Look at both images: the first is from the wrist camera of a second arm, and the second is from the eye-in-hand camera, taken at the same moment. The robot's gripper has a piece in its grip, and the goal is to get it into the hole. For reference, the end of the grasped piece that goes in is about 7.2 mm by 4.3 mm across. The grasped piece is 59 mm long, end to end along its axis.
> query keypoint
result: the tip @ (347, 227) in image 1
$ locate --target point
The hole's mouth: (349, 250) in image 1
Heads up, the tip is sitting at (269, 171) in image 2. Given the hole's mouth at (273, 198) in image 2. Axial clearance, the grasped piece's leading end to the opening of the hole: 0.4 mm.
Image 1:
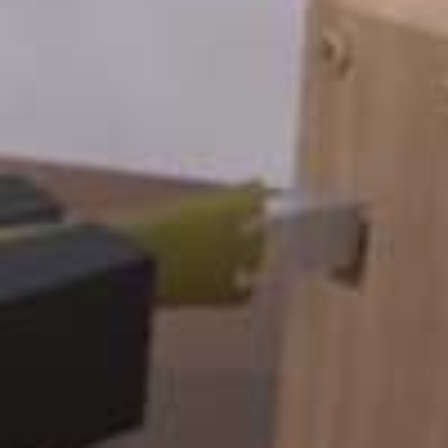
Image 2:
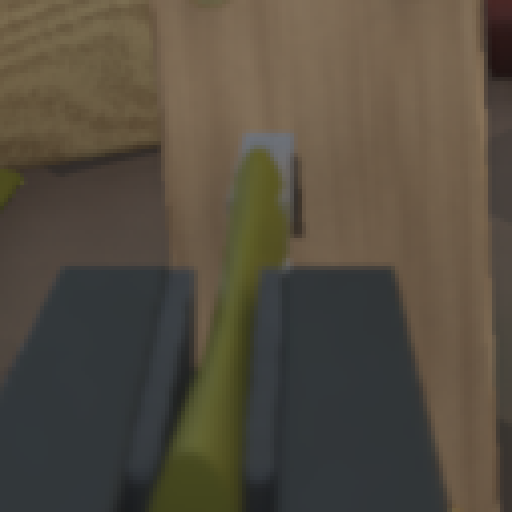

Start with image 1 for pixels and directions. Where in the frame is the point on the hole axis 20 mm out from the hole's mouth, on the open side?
(206, 289)

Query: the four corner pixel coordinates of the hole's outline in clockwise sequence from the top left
(335, 208), (368, 222), (362, 292), (329, 278)

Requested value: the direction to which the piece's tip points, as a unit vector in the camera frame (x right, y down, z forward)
[0.71, -0.19, 0.68]

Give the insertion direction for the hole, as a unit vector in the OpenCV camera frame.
[0.70, -0.26, 0.67]

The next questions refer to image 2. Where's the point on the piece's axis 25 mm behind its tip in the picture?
(247, 288)

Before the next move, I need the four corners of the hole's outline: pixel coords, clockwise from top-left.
(242, 158), (299, 155), (304, 237), (248, 240)

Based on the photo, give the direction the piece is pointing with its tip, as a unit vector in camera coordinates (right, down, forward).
[0.03, -0.15, 0.99]

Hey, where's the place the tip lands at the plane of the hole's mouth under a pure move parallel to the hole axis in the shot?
(270, 170)

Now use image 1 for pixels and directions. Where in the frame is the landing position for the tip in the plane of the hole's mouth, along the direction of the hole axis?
(350, 226)

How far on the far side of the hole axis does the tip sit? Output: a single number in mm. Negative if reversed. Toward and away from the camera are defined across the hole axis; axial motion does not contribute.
-1

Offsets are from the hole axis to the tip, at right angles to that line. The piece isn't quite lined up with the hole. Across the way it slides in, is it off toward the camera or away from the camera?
toward

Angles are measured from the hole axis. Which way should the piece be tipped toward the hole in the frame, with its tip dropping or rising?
rising

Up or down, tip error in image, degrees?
Down 3.8°

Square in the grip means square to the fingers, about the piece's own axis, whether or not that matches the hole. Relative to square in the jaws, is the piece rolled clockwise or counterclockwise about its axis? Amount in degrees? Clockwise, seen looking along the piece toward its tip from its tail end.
0.0°

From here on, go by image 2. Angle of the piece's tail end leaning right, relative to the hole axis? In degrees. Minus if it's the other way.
-1.9

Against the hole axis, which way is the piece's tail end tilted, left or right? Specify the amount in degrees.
Left, 1.9°
